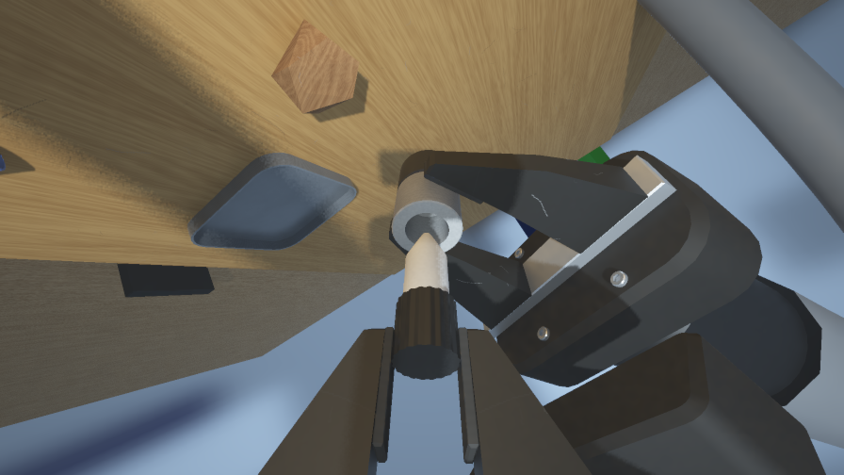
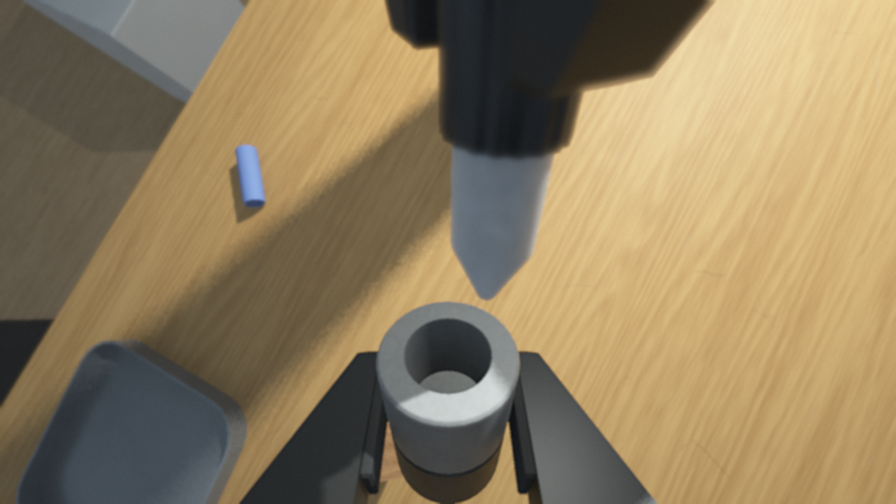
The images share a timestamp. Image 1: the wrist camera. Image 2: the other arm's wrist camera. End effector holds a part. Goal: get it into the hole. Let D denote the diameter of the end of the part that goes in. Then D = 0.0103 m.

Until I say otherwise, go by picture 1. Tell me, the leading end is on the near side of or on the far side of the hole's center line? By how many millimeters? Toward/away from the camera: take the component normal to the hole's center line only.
6 mm to the near side
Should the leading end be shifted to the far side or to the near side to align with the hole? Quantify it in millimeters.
6 mm to the far side
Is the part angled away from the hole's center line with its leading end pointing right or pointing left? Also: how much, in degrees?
1° left
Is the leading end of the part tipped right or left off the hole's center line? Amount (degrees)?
1° left
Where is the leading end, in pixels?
[426, 236]
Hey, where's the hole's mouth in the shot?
[427, 230]
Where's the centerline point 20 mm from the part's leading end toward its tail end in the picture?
[426, 294]
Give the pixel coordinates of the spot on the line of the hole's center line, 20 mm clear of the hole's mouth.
[425, 279]
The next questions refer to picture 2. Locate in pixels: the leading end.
[486, 293]
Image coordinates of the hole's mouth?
[448, 352]
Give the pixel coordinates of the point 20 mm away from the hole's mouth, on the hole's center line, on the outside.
[447, 250]
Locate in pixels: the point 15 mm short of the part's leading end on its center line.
[496, 202]
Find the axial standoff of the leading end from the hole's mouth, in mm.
10
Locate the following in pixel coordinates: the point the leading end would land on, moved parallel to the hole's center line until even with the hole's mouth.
[481, 336]
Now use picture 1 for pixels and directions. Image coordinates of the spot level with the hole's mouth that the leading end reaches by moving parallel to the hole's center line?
[427, 214]
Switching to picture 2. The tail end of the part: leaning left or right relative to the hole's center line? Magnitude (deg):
1° right
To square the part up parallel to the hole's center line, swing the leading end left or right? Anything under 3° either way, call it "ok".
ok
